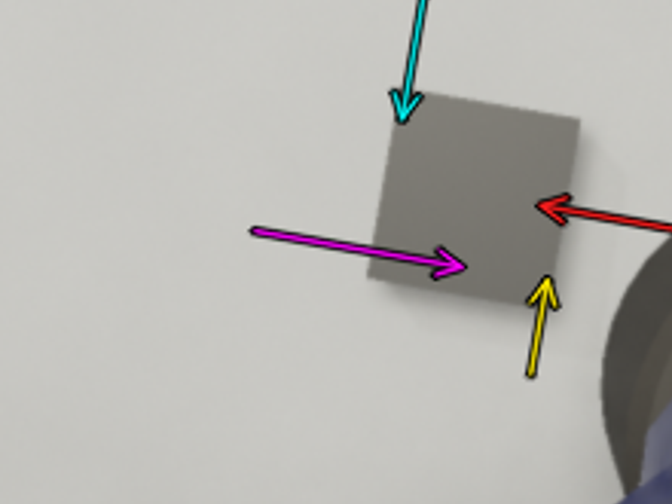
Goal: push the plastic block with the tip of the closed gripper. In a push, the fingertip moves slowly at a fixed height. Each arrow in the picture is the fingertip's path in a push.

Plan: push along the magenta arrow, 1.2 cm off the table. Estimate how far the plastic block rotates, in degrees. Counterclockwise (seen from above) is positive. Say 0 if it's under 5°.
30
